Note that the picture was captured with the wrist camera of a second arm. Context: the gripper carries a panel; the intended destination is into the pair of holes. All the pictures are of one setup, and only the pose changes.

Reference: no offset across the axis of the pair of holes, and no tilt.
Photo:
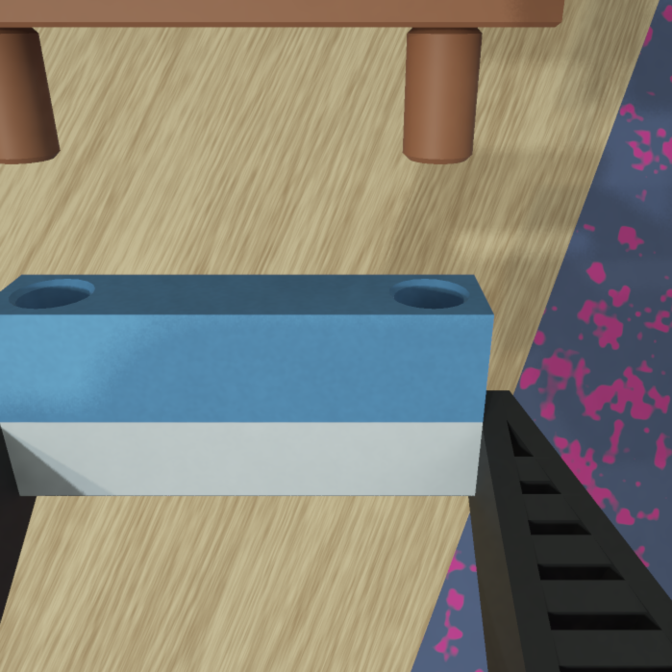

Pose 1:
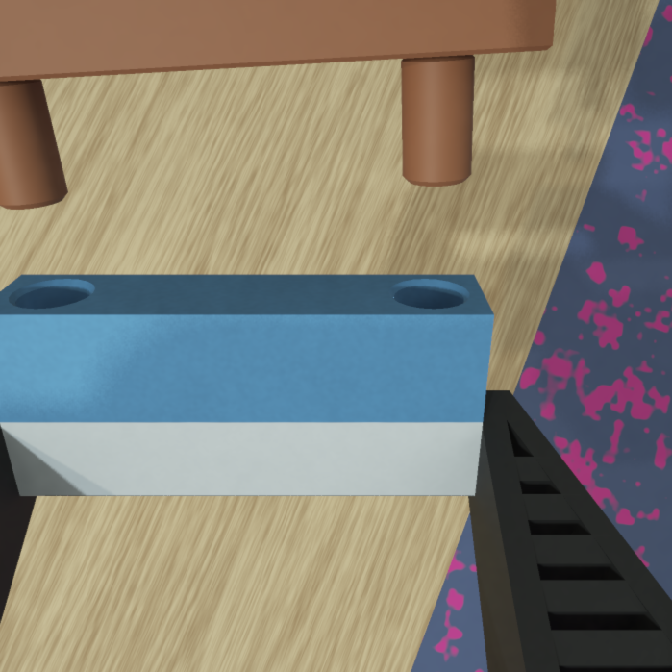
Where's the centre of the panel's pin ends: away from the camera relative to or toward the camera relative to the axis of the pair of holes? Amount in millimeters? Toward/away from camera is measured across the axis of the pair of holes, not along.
0.0 mm

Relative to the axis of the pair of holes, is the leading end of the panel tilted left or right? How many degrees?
right, 3 degrees
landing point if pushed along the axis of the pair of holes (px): [242, 293]

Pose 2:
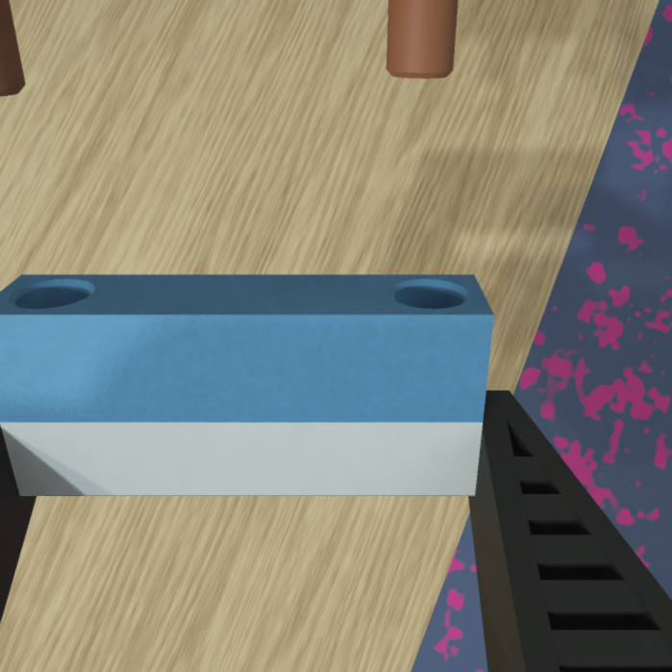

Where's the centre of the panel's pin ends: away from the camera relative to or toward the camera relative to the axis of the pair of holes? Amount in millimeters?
toward, 3.2 mm

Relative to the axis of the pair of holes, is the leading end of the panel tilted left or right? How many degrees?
0 degrees
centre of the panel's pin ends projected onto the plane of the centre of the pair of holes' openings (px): [246, 303]

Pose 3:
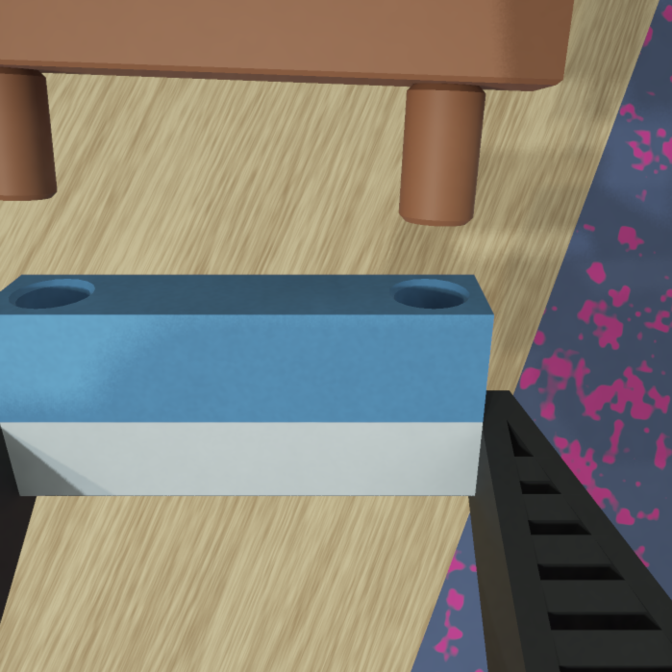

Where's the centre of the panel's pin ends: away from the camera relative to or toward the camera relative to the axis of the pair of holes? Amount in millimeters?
toward, 4.2 mm

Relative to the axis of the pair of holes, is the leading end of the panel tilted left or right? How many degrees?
left, 4 degrees
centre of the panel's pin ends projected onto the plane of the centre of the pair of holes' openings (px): [229, 308]

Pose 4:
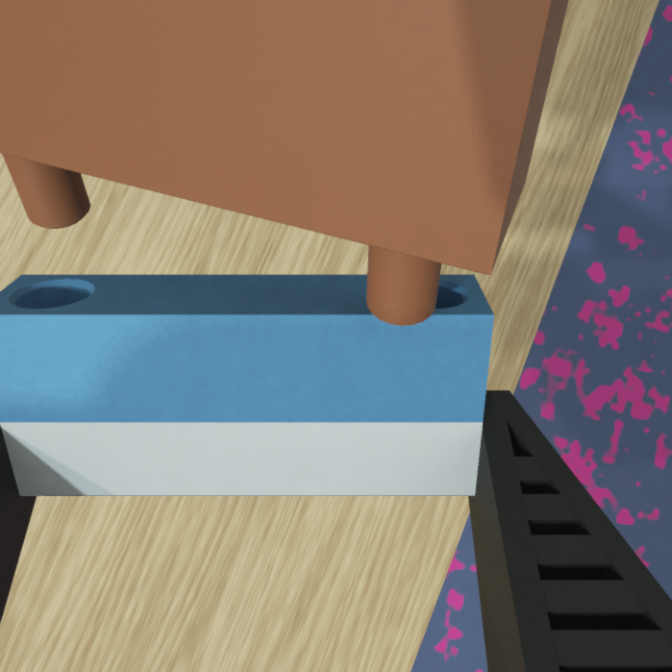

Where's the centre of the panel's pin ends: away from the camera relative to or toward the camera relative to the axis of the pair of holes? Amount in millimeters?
away, 1.2 mm

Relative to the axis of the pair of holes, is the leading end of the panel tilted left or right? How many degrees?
right, 3 degrees
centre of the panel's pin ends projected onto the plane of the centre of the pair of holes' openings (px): [222, 290]

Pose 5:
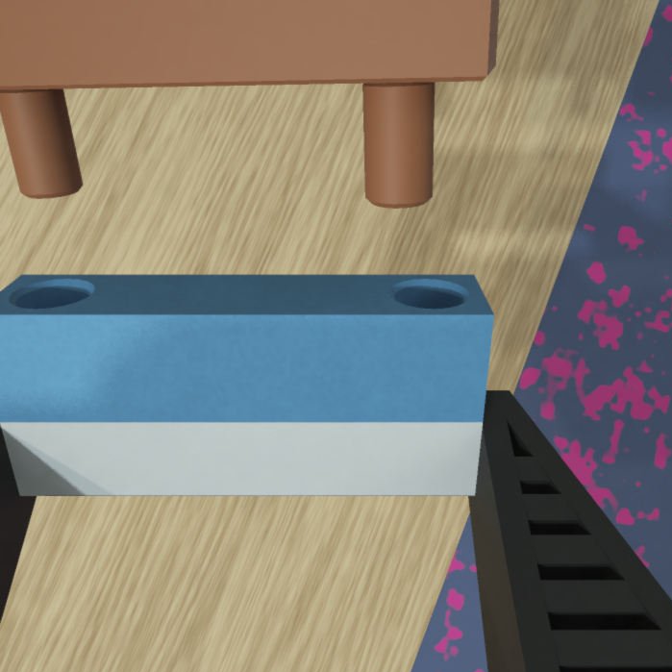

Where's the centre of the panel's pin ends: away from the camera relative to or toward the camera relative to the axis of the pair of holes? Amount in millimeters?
away, 5.9 mm

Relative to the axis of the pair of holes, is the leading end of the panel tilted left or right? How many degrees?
right, 2 degrees
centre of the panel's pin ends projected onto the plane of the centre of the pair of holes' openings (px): [221, 276]

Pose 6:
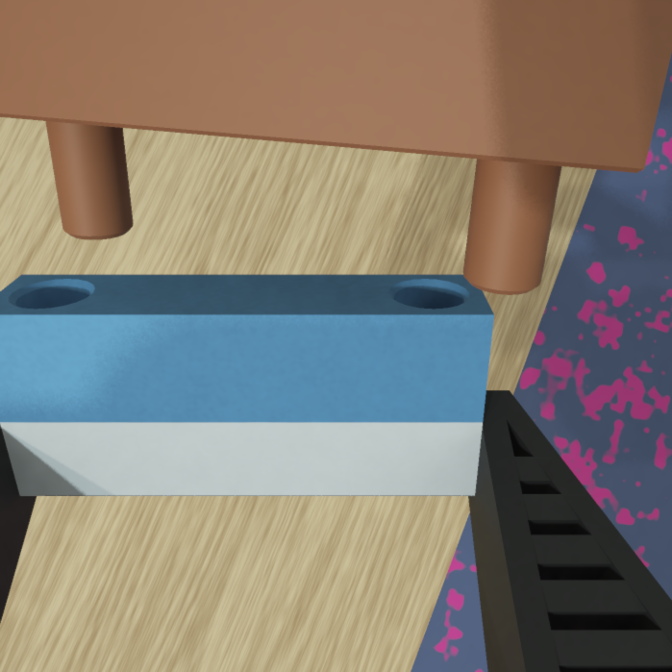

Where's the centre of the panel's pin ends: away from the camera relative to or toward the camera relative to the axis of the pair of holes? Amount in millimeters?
toward, 6.8 mm

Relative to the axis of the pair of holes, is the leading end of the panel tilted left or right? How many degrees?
left, 2 degrees
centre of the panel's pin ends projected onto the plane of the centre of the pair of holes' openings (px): [288, 314]

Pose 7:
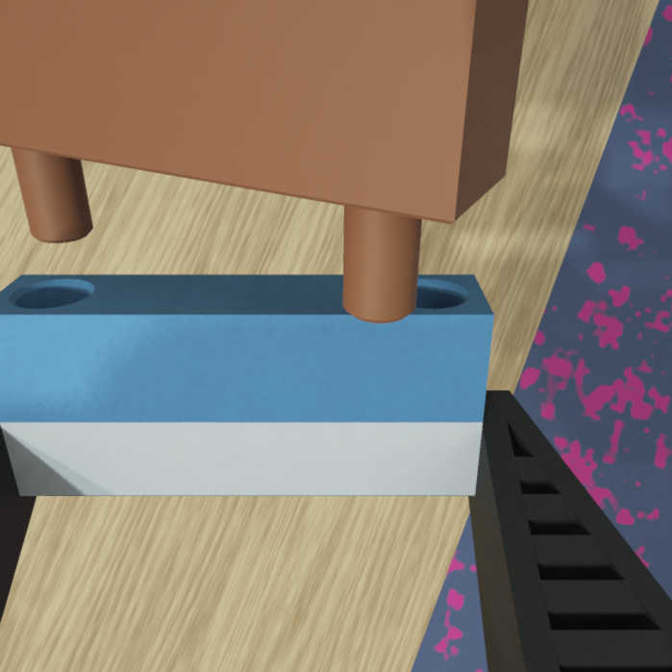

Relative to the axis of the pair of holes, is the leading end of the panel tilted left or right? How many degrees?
0 degrees
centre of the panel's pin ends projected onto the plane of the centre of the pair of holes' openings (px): [206, 294]
